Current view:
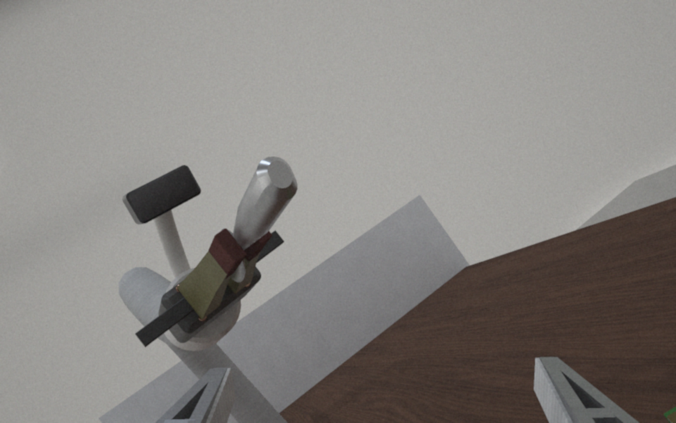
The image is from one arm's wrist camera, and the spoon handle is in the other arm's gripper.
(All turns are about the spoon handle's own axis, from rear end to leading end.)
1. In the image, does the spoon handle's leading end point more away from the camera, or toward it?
Toward
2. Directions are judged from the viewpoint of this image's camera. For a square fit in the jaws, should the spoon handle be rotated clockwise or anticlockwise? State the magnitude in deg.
15° anticlockwise
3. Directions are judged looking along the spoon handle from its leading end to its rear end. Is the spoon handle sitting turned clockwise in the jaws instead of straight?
Yes
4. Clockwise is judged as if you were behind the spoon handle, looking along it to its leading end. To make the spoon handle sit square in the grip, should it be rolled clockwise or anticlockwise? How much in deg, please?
15° clockwise
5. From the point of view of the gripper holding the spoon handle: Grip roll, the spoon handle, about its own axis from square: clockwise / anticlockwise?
Anticlockwise
